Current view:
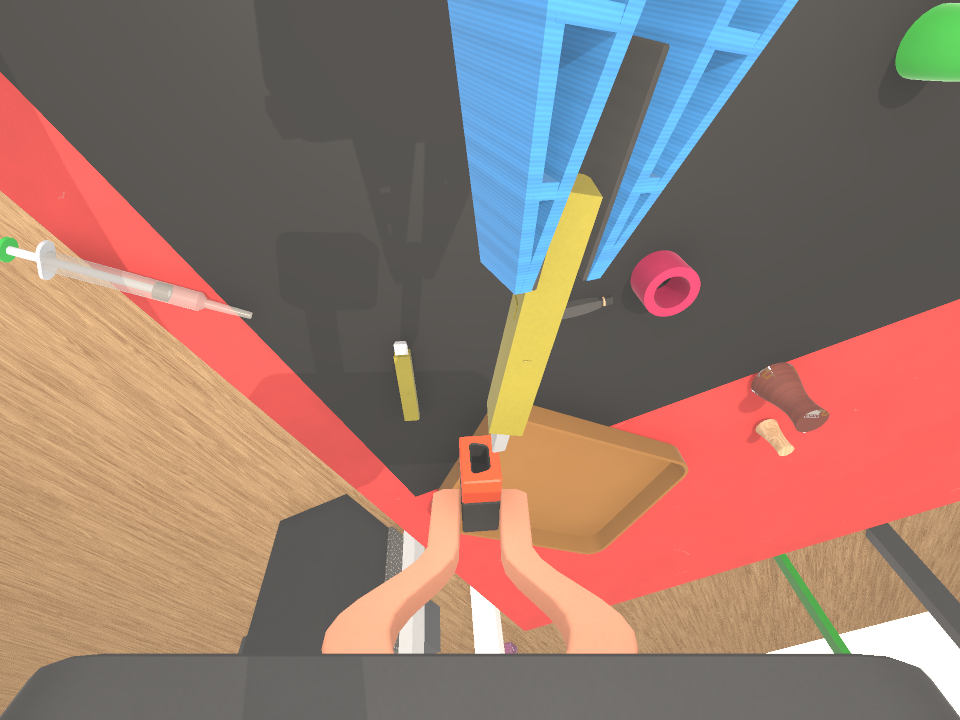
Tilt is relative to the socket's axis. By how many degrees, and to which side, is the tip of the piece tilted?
8.3° to the left
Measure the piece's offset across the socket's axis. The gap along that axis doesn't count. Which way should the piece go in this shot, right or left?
It should go left.
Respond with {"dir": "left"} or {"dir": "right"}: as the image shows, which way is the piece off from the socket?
{"dir": "right"}
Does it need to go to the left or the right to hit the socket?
left
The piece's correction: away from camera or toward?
Away from the camera.
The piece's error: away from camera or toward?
Toward the camera.
